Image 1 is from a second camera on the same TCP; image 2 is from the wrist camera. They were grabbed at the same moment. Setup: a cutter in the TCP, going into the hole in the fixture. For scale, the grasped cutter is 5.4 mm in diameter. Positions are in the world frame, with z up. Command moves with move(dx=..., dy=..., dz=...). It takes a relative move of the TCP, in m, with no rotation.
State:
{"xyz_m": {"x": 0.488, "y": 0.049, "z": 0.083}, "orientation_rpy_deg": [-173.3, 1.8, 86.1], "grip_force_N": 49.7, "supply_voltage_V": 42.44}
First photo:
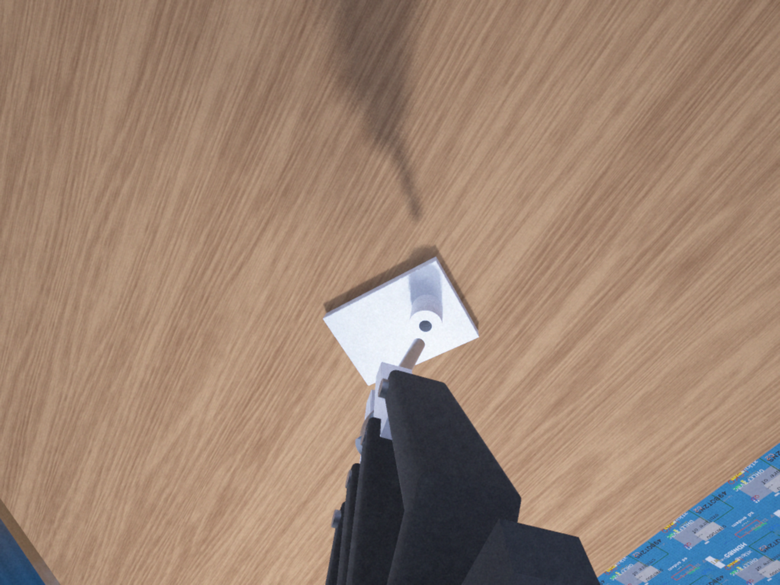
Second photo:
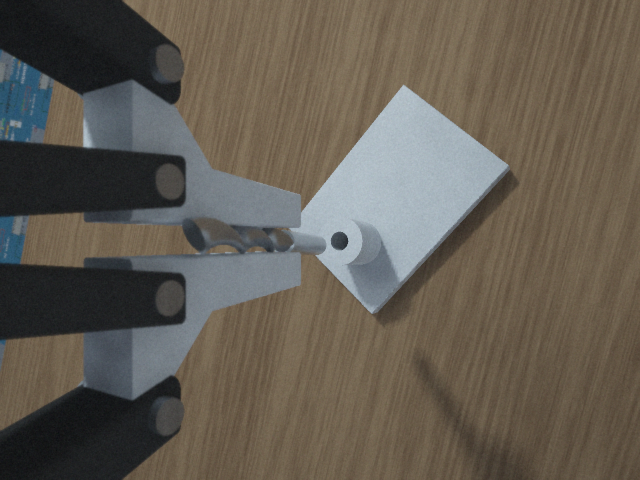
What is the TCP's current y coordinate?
0.049 m
